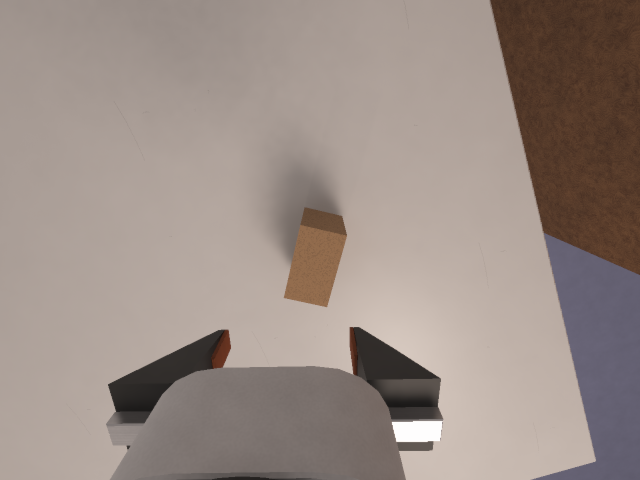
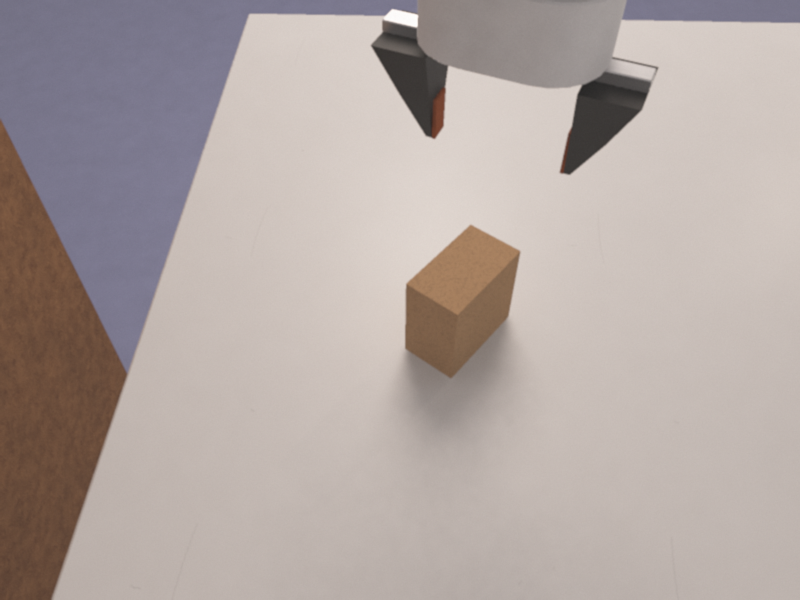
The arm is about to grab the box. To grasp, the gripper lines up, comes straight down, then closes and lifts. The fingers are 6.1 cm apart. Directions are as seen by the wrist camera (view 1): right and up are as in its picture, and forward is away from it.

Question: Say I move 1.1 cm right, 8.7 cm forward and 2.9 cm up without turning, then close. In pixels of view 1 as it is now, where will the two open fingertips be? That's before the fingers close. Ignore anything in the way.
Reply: (276, 266) and (353, 264)

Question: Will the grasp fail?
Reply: No

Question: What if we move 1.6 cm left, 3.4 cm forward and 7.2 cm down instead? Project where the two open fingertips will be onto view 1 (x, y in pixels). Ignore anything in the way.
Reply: (220, 437) and (318, 436)

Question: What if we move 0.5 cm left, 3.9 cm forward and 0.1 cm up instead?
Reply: (240, 316) and (336, 314)

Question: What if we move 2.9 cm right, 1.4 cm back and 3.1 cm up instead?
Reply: (283, 281) and (414, 278)

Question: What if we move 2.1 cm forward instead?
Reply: (240, 326) and (346, 324)

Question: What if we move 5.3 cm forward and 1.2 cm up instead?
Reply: (252, 295) and (342, 293)

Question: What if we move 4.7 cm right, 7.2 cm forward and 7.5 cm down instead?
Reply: (320, 408) and (403, 407)

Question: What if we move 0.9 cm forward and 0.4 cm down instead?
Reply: (234, 340) and (347, 338)
